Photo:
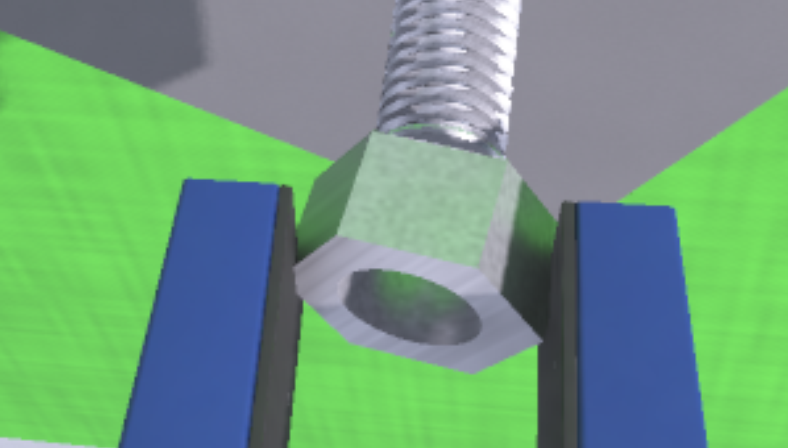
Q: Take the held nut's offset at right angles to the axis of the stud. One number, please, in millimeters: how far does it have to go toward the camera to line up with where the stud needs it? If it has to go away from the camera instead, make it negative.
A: -1.3 mm

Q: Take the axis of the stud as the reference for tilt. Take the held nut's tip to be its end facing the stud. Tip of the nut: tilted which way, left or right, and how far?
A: 8° to the right

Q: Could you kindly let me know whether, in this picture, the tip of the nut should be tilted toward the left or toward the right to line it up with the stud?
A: The tip should be tilted toward the left.

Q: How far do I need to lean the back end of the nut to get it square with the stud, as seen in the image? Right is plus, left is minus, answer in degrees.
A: 8°

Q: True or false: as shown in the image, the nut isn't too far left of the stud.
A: True

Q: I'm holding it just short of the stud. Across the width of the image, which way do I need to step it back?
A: To the left.
